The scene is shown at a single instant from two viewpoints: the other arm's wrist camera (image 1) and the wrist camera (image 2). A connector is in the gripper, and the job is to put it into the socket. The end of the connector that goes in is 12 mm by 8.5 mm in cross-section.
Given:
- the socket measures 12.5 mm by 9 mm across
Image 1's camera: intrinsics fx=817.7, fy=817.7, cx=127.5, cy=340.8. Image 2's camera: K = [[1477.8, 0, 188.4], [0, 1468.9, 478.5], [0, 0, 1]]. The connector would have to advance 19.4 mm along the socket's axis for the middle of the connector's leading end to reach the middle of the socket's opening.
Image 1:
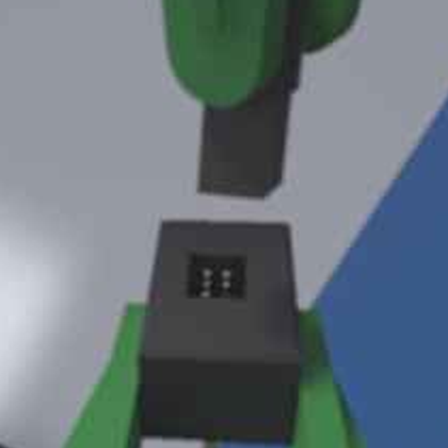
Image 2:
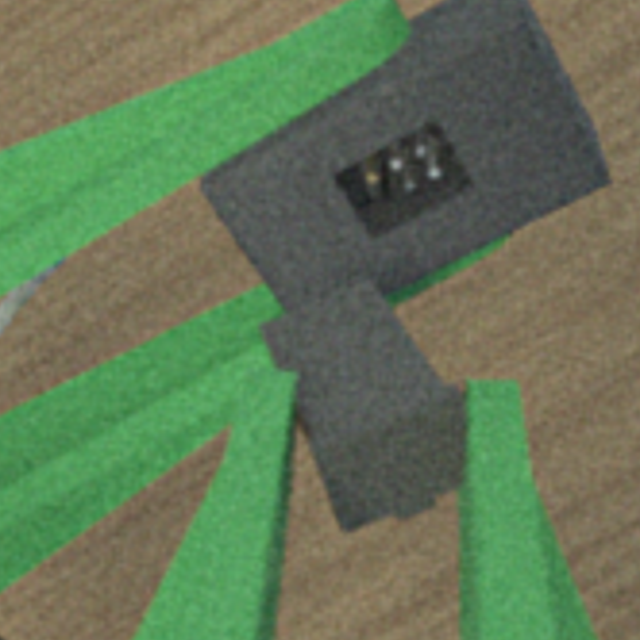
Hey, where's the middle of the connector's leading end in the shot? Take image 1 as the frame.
[241, 189]
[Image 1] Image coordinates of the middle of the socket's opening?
[216, 275]
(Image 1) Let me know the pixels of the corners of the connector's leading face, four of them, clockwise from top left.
[196, 193], [219, 180], [282, 186], [265, 201]
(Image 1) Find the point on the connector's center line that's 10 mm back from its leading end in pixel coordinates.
[248, 108]
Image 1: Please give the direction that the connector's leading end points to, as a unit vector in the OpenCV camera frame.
[-0.04, 0.94, 0.35]
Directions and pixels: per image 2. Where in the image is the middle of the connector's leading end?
[325, 336]
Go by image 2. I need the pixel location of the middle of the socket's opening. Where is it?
[403, 181]
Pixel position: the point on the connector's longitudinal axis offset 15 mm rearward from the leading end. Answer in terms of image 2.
[364, 402]
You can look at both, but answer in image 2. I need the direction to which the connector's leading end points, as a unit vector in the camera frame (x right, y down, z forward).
[-0.16, -0.49, 0.86]
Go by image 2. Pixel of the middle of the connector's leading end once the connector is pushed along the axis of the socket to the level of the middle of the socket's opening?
[329, 246]
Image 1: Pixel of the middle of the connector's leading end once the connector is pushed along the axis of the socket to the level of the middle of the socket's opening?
[234, 316]
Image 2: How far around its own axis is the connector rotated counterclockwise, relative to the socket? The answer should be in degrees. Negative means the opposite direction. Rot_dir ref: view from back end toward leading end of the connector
-13
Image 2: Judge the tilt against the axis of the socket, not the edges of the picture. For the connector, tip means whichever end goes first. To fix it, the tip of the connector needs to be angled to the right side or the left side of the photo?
It needs to be angled to the right side.
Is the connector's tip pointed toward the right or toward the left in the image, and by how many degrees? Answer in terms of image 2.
Toward the left, 15°
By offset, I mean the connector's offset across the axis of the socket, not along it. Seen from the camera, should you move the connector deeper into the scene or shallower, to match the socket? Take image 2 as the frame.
Shallower
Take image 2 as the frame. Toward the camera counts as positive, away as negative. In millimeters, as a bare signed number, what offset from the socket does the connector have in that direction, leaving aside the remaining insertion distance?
-7.7
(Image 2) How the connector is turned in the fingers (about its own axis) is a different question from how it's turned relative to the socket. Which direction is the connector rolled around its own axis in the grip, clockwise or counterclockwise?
Counterclockwise
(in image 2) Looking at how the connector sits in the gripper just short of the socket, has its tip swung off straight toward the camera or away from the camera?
Its tip has swung 6° away from the camera.
